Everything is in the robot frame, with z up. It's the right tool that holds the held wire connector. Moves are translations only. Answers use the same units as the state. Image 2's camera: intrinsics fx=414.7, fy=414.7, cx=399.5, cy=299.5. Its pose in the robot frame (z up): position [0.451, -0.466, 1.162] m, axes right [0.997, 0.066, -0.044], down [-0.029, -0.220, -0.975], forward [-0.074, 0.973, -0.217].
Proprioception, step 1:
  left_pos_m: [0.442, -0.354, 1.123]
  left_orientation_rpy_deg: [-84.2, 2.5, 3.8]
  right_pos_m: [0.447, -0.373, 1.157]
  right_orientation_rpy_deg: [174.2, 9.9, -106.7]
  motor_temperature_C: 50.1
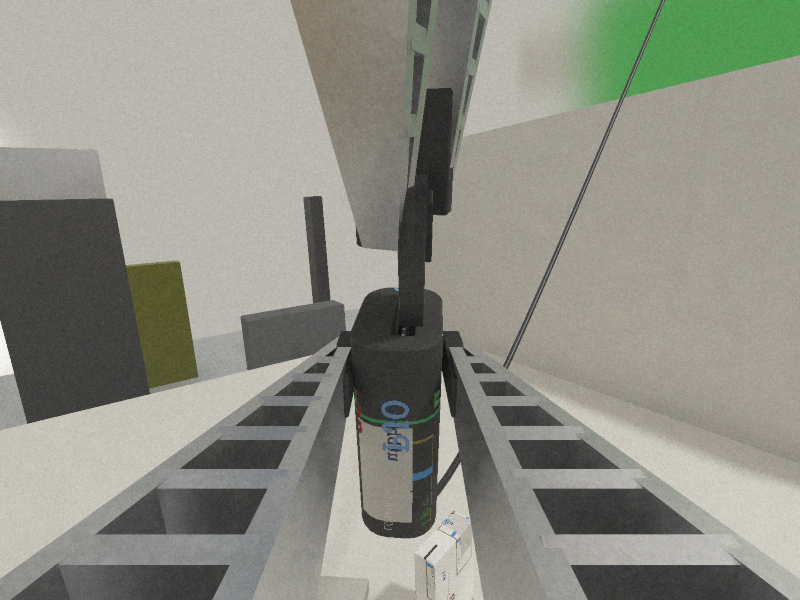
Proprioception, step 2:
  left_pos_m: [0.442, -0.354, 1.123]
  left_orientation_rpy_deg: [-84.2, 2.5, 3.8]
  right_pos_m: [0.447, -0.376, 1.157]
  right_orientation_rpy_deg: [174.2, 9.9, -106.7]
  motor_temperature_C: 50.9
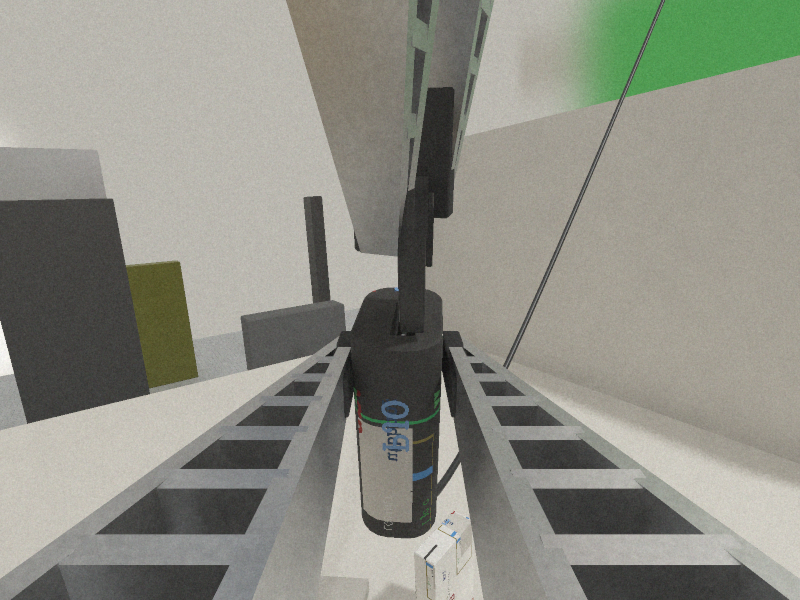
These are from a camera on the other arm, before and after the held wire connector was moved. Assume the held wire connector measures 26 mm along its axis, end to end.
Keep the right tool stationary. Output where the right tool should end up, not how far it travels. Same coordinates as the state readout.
[0.447, -0.376, 1.157]
